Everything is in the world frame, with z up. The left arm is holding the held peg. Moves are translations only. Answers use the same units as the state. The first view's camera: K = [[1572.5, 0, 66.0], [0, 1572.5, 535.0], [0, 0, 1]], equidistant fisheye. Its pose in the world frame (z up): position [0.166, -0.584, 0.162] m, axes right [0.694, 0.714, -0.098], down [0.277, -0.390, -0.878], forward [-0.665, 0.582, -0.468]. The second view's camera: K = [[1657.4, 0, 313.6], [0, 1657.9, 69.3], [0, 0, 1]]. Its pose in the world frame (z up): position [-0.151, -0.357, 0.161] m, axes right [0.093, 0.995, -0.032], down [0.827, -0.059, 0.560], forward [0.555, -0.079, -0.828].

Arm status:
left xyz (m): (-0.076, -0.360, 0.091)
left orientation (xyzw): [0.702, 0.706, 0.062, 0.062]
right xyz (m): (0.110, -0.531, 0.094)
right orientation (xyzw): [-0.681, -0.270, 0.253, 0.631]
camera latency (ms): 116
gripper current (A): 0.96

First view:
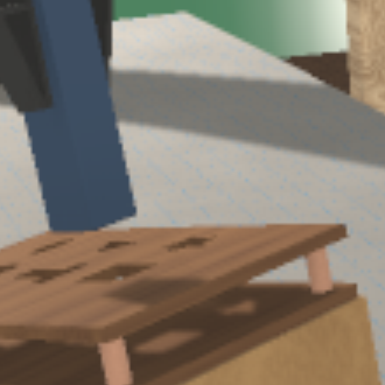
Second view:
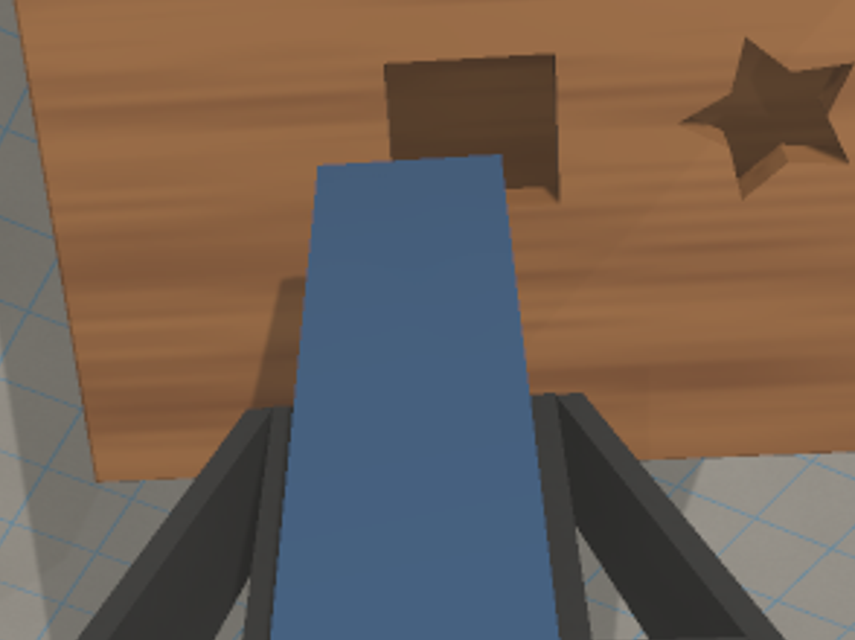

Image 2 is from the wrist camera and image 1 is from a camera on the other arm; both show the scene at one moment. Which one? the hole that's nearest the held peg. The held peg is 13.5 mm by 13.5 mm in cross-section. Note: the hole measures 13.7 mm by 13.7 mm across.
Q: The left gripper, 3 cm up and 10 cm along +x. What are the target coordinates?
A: (0.024, -0.360, 0.121)
